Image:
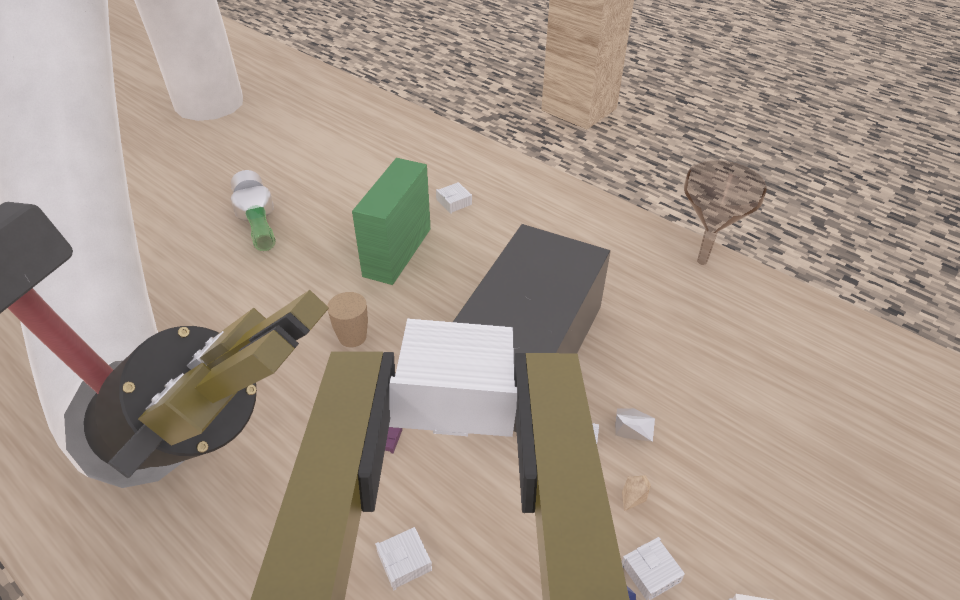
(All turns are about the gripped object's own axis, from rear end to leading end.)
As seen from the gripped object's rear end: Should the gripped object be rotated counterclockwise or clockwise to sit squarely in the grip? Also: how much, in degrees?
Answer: 4° counterclockwise
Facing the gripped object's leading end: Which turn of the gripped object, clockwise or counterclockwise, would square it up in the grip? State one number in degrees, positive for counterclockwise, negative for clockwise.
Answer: -4
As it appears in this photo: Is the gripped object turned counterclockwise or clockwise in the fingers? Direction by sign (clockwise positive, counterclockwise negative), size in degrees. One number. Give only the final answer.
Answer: 4
